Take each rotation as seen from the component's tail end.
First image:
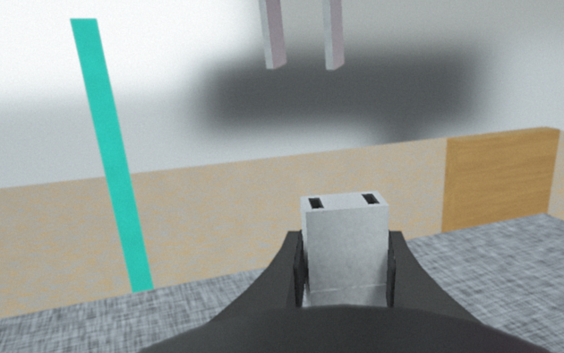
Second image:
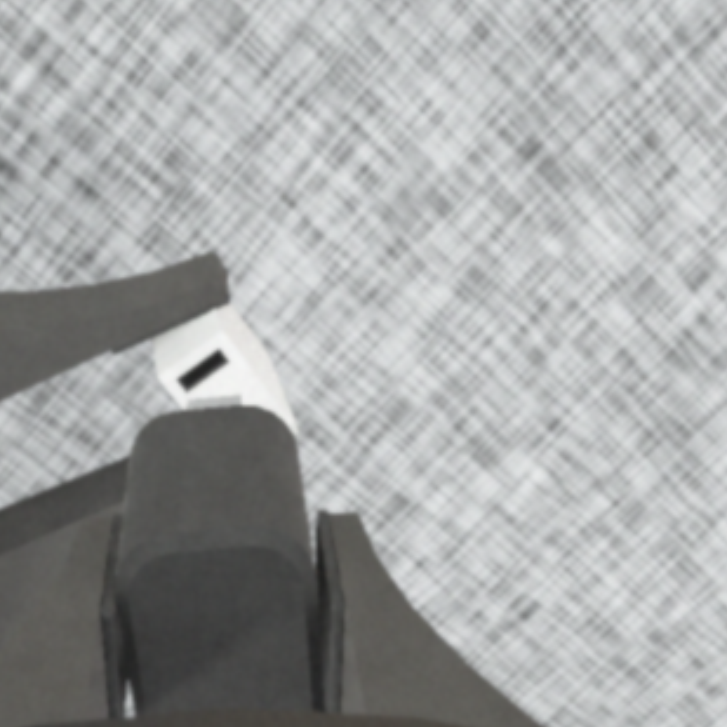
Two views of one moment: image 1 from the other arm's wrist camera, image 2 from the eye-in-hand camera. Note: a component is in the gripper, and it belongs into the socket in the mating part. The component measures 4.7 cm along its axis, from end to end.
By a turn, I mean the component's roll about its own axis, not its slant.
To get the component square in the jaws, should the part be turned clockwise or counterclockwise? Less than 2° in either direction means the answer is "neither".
Clockwise
